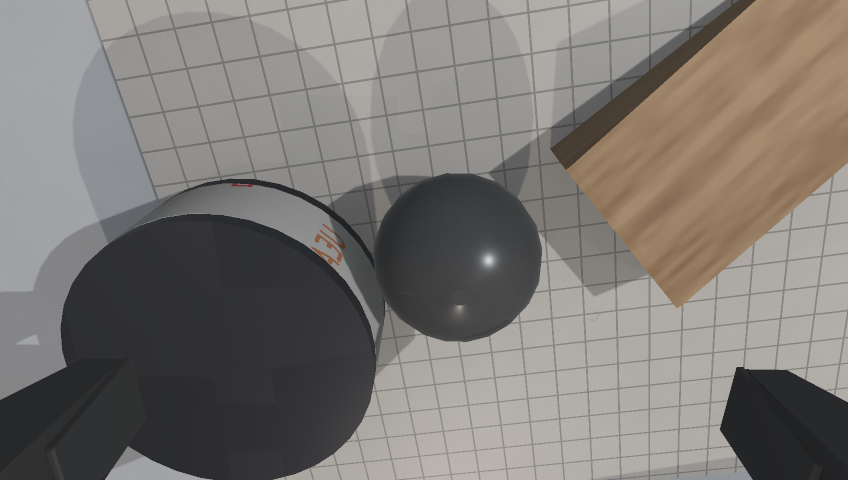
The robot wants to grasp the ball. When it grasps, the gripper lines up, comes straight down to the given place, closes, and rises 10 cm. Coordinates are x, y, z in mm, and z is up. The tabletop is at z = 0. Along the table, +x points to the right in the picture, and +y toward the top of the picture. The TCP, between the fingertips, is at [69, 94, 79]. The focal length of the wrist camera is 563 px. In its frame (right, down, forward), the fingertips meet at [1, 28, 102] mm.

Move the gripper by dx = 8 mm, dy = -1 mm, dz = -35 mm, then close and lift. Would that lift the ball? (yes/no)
no

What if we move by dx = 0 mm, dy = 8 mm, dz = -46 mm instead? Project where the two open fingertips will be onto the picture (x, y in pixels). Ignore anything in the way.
[222, 246] and [645, 251]

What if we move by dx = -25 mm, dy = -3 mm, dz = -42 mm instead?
[123, 291] and [543, 297]

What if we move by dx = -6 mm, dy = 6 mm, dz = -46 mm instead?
[200, 254] and [621, 260]
